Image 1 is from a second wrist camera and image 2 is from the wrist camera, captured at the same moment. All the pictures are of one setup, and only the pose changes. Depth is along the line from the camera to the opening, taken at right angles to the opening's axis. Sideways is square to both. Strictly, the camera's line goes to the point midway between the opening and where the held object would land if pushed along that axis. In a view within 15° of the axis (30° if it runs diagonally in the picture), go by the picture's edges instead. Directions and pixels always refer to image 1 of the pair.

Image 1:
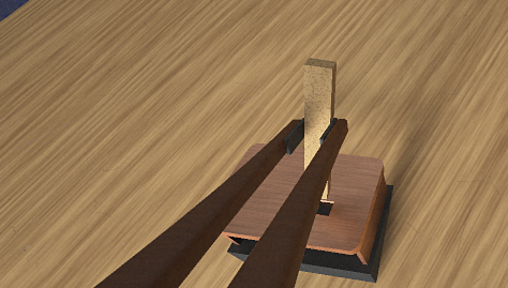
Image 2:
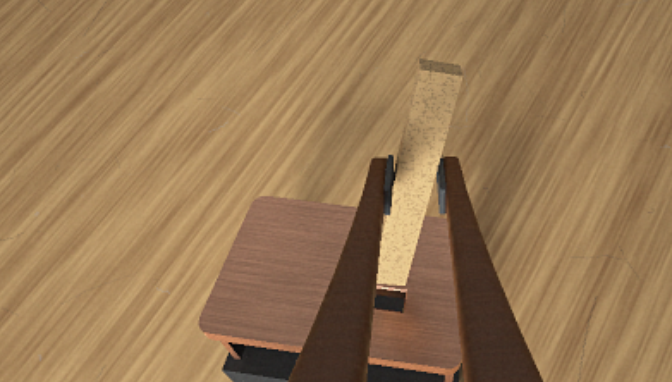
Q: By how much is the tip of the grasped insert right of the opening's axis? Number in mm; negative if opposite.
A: 1
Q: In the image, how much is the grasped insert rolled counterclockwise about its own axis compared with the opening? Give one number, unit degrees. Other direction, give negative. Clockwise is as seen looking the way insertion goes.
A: 9
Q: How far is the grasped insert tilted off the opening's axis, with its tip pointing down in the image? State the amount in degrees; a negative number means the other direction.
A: 16
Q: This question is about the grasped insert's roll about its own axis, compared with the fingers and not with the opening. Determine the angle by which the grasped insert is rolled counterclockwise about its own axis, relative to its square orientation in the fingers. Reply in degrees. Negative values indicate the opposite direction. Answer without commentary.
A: 2
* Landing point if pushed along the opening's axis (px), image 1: [323, 201]

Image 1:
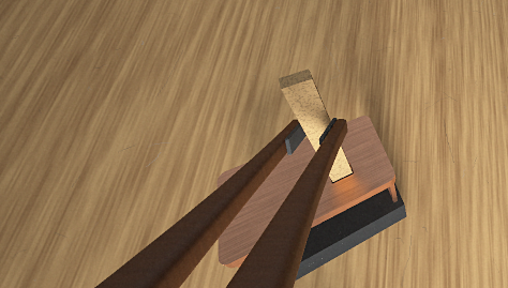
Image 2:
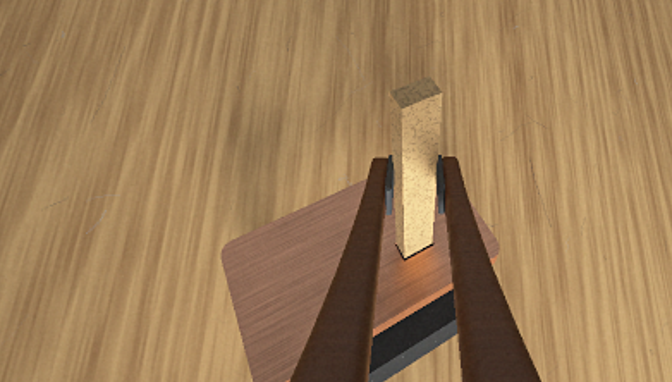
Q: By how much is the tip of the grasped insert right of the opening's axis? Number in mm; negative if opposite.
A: 0
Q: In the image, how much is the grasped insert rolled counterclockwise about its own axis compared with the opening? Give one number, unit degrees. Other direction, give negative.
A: 0
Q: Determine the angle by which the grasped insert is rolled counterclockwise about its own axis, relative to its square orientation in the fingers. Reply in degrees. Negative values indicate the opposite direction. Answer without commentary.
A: 29
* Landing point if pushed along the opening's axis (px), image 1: [341, 172]

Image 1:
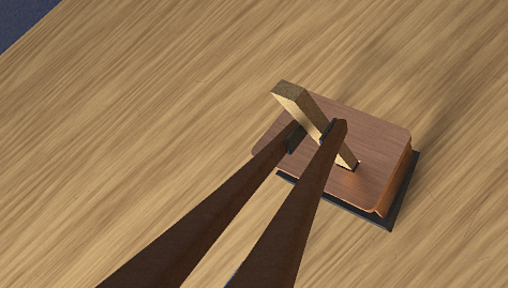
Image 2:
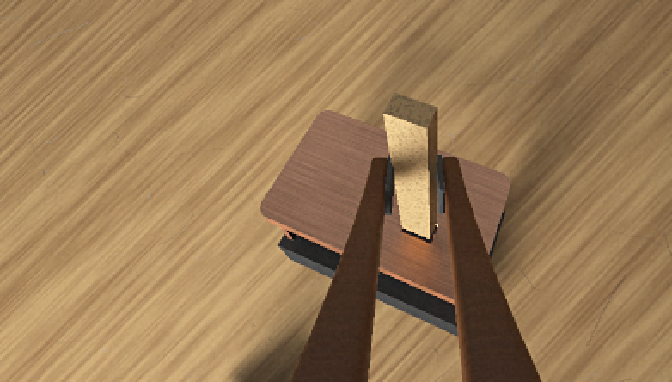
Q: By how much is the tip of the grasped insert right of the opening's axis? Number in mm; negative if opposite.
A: 0
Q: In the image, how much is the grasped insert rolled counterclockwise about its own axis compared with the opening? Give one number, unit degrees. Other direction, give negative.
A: 0
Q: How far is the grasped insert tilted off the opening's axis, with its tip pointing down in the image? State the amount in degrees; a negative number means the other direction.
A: 0
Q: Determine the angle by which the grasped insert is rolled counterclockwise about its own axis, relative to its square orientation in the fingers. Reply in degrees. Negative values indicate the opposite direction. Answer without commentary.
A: -23
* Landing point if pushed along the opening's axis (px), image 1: [348, 163]
